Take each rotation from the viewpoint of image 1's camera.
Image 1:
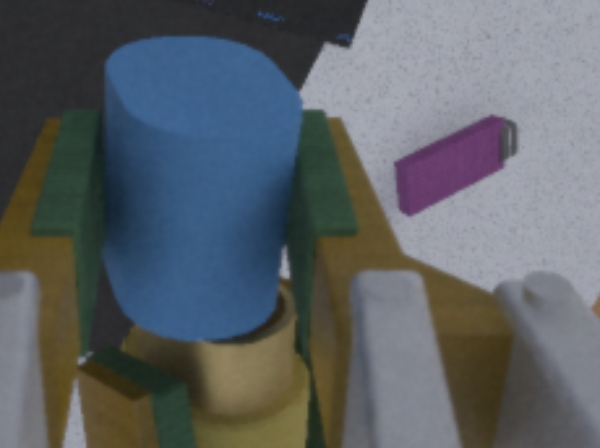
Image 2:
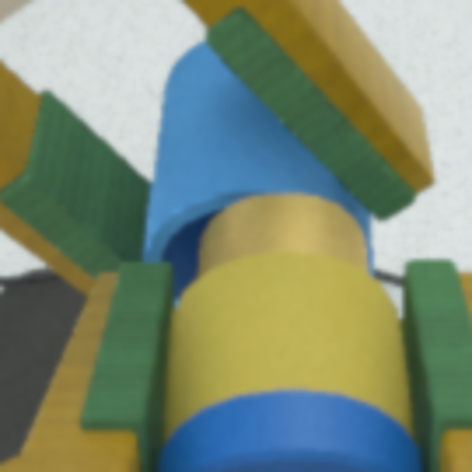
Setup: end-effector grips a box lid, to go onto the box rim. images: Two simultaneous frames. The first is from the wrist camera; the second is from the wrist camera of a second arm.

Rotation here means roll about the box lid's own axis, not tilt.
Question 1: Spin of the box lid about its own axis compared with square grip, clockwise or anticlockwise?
Anticlockwise

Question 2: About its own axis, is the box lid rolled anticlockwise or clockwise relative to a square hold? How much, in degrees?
16° anticlockwise
